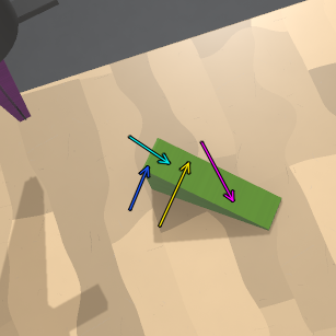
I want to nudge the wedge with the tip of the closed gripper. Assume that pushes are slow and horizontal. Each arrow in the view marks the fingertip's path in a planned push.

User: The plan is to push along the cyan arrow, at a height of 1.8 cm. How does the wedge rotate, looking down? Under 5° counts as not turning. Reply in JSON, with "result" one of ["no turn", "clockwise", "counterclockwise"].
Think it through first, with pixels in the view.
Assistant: The push goes from (129, 136) to (168, 162).
In the view, it goes mostly right.
The center of mass is at (197, 181).
The push's line passes through the center of mass.
Pushing right, through the center of mass, slides it with almost no turn.
Answer: {"result": "no turn"}
